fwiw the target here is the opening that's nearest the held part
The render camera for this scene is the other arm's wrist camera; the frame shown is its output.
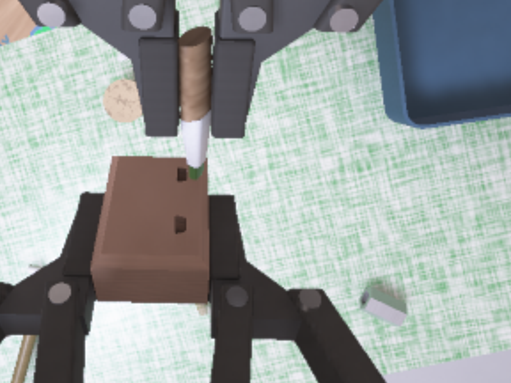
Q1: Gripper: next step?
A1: Roll the held part 31 degrees counterclockwise, as seen from its back end. Move the held part 3.6 mm left and 2.1 mm to the far side. Then guide it straight in.
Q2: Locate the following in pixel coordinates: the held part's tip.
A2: (197, 176)
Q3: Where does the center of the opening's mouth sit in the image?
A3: (182, 174)
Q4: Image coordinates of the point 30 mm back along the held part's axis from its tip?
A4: (195, 71)
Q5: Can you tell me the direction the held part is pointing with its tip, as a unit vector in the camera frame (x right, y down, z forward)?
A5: [0.02, 0.76, 0.65]
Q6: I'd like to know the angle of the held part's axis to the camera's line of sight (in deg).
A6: 45 degrees
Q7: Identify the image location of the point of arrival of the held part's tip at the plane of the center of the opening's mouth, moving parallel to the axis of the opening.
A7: (196, 180)
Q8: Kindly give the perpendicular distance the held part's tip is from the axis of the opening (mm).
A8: 4.1 mm
